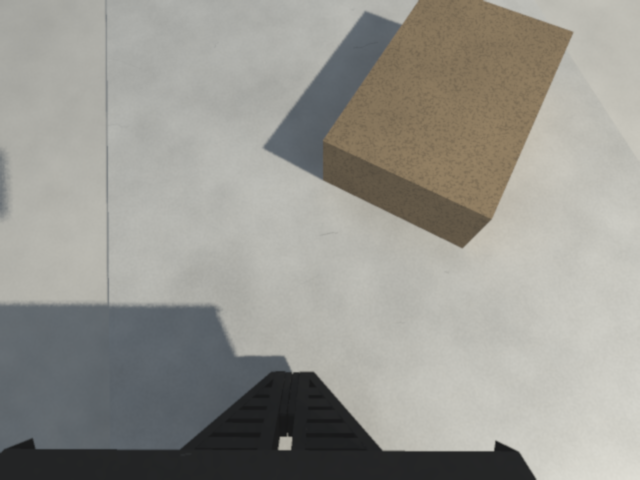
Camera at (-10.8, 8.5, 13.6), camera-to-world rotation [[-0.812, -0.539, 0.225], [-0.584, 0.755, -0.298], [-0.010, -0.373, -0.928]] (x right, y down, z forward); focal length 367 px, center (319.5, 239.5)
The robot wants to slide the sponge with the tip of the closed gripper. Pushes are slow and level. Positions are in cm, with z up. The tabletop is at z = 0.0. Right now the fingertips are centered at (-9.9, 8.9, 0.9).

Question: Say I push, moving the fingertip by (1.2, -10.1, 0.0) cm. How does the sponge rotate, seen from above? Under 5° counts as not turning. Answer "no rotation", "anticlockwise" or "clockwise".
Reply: no rotation
